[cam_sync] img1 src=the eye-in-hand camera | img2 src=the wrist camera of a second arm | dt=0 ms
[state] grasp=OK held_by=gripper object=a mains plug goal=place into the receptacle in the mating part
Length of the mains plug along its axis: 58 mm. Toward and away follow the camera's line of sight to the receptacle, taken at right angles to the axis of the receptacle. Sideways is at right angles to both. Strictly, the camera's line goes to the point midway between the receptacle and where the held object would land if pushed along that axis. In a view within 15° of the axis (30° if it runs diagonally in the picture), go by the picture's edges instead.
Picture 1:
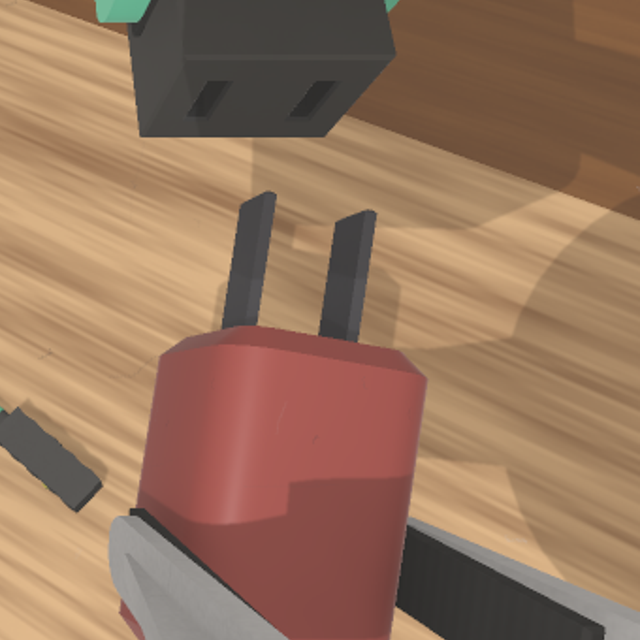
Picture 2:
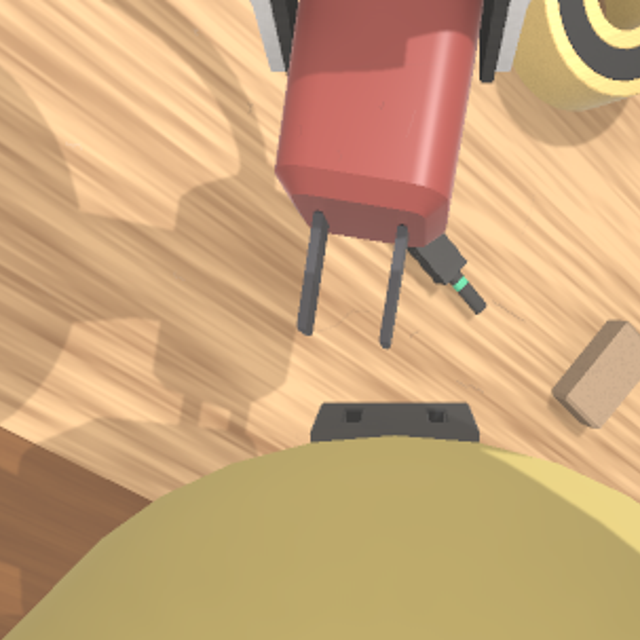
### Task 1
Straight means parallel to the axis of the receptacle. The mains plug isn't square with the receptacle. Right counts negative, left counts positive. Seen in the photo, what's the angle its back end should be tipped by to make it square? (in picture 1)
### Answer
-16°
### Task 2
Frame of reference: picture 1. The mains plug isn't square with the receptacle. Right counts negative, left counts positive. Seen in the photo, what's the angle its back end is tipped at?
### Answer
16°
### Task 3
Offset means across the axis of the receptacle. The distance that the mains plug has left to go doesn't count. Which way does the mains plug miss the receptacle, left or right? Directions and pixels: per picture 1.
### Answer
right
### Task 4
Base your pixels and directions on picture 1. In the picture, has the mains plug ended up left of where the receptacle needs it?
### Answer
No
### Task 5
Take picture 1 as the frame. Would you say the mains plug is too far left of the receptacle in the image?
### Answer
No
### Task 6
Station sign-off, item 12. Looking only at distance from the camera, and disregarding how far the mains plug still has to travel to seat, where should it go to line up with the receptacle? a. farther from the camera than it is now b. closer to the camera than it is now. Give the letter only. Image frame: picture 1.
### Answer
b
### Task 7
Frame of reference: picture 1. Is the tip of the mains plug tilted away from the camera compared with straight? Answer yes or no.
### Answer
no
